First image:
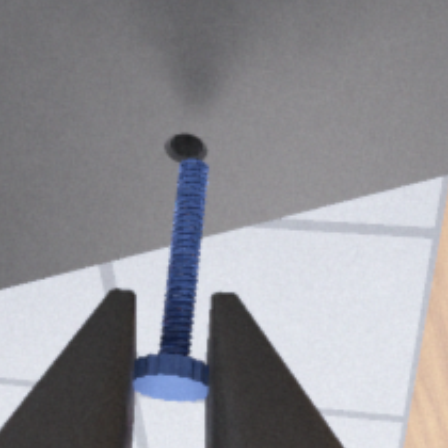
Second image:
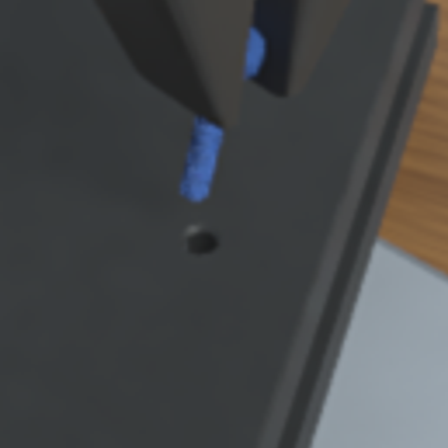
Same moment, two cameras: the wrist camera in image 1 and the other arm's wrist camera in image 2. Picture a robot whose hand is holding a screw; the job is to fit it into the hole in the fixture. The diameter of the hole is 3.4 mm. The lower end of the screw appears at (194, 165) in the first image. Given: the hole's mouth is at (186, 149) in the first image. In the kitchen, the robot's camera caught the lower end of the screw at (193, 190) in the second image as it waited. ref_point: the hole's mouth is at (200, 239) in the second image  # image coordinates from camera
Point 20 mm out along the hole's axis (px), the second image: (192, 92)

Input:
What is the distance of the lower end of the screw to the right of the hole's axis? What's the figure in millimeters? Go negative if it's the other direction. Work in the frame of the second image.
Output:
-0.4
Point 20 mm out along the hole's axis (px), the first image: (153, 304)

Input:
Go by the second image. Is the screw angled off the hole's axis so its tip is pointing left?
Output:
Yes

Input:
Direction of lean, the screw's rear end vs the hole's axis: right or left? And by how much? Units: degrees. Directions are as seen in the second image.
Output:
11° right
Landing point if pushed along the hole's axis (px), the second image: (195, 221)
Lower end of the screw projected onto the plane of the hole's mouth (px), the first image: (200, 134)

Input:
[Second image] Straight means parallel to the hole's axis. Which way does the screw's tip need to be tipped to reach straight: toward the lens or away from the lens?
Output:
Toward the lens, by 8°.

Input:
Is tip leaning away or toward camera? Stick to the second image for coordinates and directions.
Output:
away
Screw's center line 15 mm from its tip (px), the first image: (179, 307)

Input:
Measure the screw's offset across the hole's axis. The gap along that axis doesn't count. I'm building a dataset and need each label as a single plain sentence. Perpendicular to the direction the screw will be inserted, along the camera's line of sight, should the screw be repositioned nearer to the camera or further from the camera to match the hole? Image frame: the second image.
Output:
It should be repositioned nearer to the camera.

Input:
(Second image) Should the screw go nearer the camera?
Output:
Yes
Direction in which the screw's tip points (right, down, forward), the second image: [-0.21, 0.77, 0.60]
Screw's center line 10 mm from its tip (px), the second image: (208, 127)

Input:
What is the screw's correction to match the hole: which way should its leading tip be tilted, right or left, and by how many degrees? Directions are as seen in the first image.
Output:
Right, 5 degrees

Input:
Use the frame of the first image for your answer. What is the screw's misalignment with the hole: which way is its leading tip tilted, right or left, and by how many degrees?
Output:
Left, 5 degrees

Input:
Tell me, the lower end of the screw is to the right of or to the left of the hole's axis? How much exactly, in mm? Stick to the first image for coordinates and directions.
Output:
1.1 mm right

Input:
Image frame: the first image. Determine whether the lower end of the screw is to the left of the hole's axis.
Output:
No

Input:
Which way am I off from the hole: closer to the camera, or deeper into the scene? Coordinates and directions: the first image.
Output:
Closer to the camera.
